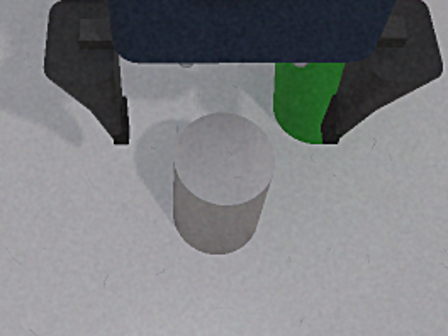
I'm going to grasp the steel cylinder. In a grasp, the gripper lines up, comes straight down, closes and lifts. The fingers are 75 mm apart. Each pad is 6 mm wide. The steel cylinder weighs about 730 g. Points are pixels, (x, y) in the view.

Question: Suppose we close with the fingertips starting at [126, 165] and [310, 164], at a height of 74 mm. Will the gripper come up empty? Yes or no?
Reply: Yes
